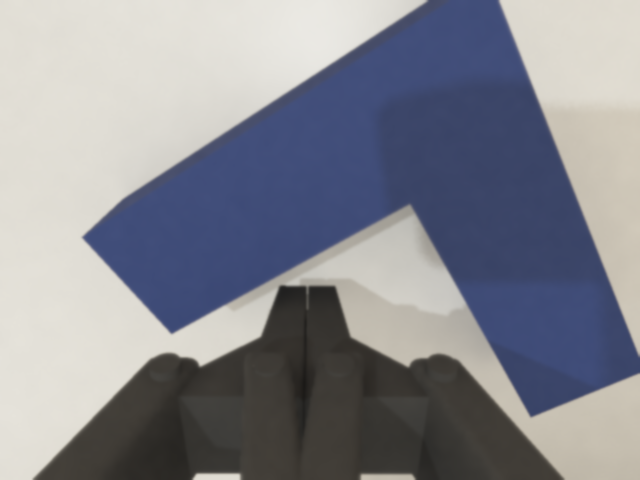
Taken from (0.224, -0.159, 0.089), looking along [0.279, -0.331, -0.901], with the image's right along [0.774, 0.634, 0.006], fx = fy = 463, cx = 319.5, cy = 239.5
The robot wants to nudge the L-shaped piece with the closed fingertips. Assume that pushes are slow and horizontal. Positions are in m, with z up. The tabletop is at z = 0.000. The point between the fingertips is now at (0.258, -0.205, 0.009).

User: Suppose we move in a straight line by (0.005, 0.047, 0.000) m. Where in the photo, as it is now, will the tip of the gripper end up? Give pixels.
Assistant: (493, 162)

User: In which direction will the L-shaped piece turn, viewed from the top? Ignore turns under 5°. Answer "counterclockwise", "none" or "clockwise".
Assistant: counterclockwise
